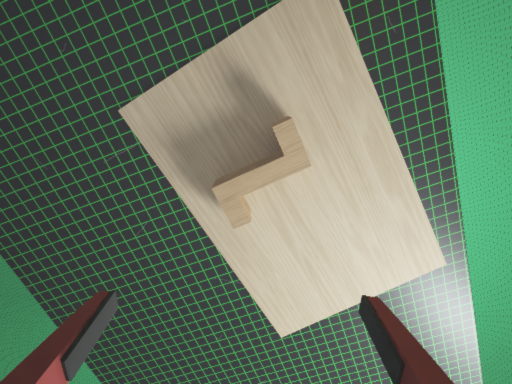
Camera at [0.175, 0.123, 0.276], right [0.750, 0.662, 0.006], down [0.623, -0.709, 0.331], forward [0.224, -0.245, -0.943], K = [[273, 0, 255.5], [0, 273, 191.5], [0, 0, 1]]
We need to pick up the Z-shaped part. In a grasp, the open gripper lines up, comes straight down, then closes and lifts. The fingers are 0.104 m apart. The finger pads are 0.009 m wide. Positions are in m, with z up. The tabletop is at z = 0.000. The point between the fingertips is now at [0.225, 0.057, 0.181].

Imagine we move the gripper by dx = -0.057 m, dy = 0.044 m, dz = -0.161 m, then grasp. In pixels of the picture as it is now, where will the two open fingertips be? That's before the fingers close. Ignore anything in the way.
[173, 109] and [289, 112]

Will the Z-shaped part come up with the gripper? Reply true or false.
false

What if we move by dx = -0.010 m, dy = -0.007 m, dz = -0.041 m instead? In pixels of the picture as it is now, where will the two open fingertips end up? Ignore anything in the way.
[130, 246] and [313, 250]
